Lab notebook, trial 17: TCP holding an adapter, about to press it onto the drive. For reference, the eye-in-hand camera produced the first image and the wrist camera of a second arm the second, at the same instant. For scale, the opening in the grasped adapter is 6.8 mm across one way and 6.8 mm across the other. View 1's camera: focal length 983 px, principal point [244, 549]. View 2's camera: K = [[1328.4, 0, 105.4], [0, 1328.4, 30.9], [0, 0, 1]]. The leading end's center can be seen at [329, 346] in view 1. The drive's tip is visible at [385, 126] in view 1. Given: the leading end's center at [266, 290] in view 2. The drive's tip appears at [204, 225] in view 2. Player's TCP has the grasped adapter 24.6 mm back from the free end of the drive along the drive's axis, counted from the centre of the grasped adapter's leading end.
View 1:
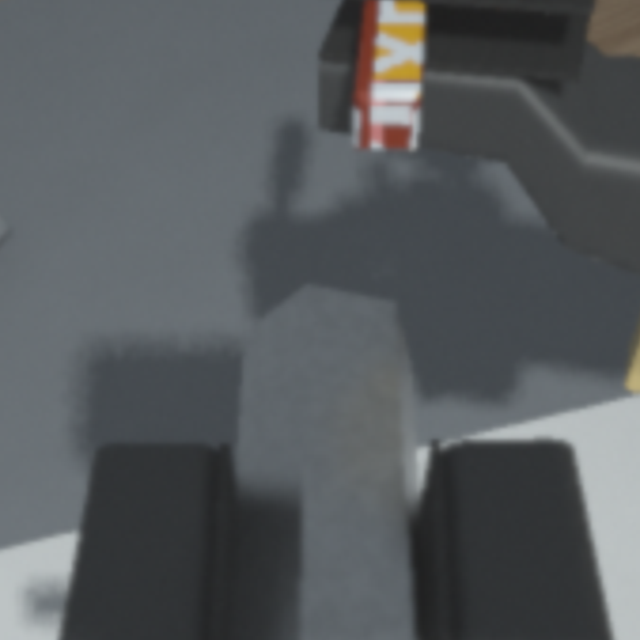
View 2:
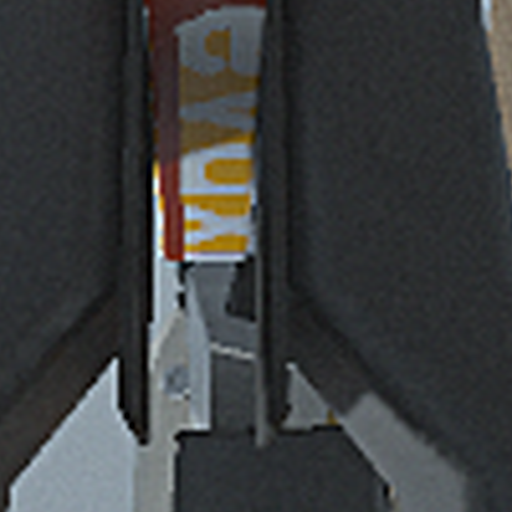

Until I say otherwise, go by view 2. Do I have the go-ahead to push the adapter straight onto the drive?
Not yet. Tilt the adapter's tail end 5° to the far side, pivoting on its leading end. Twist it 14° clockwise, as seen from its tail end. Shift the adapter 5.6 mm left and 4.1 mm to the near side. Then guide it straight on.
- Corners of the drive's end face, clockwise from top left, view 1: [359, 101], [414, 101], [410, 150], [358, 149]
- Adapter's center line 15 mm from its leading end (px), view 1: [329, 477]
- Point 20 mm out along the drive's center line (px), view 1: [374, 262]
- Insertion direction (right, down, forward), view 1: [0.13, -0.83, 0.54]
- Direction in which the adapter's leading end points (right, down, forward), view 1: [0.05, -0.83, 0.55]
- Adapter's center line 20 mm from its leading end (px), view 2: [259, 369]
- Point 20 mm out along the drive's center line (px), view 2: [203, 311]
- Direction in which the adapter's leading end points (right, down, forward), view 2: [-0.06, -0.58, -0.81]
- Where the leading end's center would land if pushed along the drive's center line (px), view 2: [280, 182]
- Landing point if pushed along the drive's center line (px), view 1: [347, 177]
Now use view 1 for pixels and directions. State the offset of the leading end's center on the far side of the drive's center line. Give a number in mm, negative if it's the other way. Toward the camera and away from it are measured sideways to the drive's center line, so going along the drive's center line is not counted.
6.0
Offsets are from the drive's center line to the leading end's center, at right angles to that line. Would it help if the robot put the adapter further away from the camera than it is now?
No
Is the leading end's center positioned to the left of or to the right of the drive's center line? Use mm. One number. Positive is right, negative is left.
-3.3
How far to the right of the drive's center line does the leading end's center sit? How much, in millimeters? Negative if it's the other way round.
-3.3
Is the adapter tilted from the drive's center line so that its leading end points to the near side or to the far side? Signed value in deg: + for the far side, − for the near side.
0
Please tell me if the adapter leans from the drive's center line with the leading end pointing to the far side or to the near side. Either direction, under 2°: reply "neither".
neither
